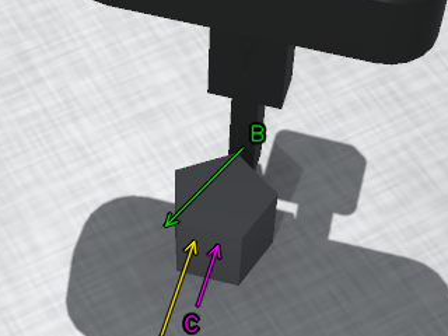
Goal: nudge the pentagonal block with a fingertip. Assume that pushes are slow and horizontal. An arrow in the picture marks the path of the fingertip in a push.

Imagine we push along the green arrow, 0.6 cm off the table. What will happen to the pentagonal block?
It slides, and turns counterclockwise by about 25° (seen from above).
